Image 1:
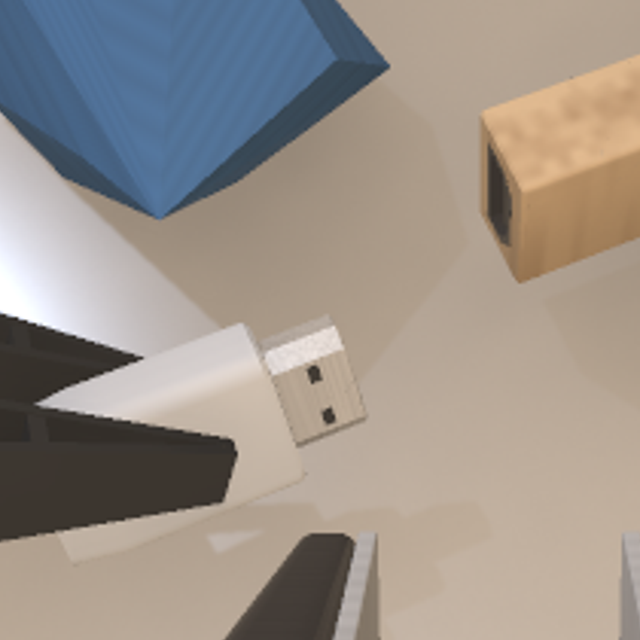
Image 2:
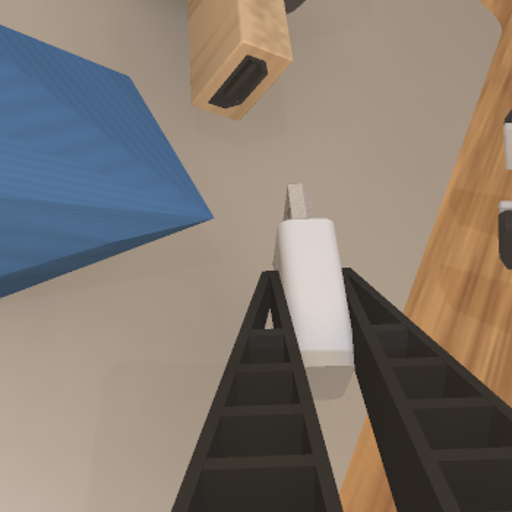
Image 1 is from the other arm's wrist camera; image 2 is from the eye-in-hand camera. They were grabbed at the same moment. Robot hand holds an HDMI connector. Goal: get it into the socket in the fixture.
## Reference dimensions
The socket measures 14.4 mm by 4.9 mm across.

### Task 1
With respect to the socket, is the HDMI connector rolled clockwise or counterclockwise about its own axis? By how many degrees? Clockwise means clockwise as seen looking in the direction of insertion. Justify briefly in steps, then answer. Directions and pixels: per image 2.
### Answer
Across its leading end, its midline runs from x=284, y=203 to x=307, y=202
Matched to the socket, that would run from x=286, y=199 to x=305, y=205
So it's rolled about 30° counterclockwise
Final answer: counterclockwise, 30°
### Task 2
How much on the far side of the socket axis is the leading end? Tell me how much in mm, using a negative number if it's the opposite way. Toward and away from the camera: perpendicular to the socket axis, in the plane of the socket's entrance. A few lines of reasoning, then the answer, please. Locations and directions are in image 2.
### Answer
Image 2: leading end at x=296, y=202, socket at x=240, y=84
Image 1: leading end at x=351, y=371, socket at x=499, y=201
Let g be the gap along the axis, d the offset away from image 2's camera, and s the offset to the right in image 2
s ≈ 8.5 mm
In image 2 it looks 24.4 mm out along the axis: 0.74 g + 0.67 d - 0.03 s = 24.4
In image 1 it looks 12.4 mm across the axis (down is positive): 0.92 d + 0.4 s = 12.4
Solving: g = 24.5 mm, d = 9.8 mm
Final answer: 9.8
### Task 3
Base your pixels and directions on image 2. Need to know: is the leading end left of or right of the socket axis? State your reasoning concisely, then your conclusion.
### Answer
Leading end at x=296, y=202, socket at x=240, y=84
Gap along the axis ≈ 24.3 mm
Pushed straight in, it lands at x=283, y=109
Its miss has a component of 39.9 px right
Scale that way ≈ 4.69 px/mm
Offset = 39.9 / 4.69 = 8.5 mm
Final answer: right
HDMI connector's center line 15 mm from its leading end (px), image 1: x=227, y=420
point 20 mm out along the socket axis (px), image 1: x=344, y=259
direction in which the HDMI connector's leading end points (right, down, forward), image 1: [0.91, -0.36, 0.20]
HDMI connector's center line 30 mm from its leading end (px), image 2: x=316, y=348
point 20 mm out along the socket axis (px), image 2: x=247, y=161
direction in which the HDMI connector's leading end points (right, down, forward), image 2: [-0.03, -0.80, 0.60]
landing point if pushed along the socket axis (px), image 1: x=542, y=297
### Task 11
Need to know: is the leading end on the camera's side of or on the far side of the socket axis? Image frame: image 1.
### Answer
camera's side
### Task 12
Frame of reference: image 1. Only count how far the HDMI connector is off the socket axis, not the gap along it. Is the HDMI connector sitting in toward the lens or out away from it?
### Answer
in
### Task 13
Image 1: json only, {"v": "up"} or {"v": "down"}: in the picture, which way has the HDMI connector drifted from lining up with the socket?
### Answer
{"v": "down"}
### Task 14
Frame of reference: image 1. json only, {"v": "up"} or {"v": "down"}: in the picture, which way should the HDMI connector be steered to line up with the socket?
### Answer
{"v": "up"}
